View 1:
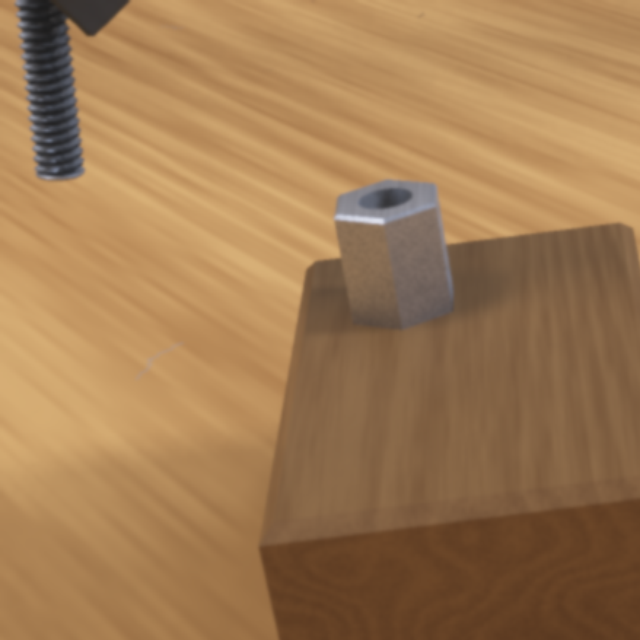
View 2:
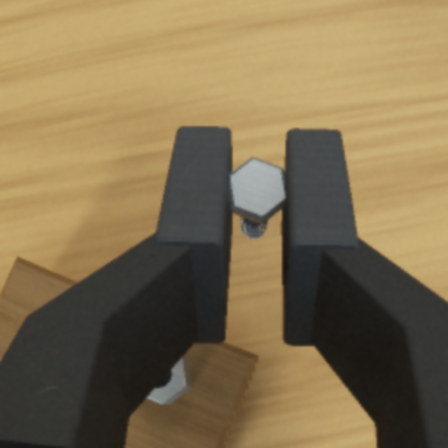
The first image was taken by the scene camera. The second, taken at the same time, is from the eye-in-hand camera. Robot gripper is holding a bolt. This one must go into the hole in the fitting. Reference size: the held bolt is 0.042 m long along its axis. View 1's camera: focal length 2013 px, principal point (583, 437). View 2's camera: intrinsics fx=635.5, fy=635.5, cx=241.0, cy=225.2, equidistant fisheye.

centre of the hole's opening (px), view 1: (385, 198)
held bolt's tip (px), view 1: (60, 174)
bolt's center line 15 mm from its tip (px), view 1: (46, 50)
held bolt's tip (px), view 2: (253, 226)
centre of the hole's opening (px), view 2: (157, 373)
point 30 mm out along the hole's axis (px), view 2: (133, 366)
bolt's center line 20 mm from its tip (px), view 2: (255, 210)
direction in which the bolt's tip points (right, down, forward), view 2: [0.00, 0.15, 0.99]
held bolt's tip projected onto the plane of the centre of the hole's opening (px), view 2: (253, 232)
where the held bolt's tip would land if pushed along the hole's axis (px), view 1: (70, 214)
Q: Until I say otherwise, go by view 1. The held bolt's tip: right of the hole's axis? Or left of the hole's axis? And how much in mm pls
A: 36.6 mm left
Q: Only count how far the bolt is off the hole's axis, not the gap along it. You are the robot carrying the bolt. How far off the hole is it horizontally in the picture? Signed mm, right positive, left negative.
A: -36.6 mm
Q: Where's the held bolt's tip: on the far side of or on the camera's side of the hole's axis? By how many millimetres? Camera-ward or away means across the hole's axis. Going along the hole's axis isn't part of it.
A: 14.7 mm to the far side
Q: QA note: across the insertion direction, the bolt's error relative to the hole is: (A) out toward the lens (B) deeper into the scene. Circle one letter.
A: B
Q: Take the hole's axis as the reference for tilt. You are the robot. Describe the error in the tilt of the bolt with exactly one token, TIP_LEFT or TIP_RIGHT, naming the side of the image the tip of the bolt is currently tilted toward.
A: TIP_LEFT
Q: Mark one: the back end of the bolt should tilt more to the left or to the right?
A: left
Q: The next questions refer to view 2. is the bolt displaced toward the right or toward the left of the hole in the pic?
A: toward the right
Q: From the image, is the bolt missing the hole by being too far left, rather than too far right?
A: No
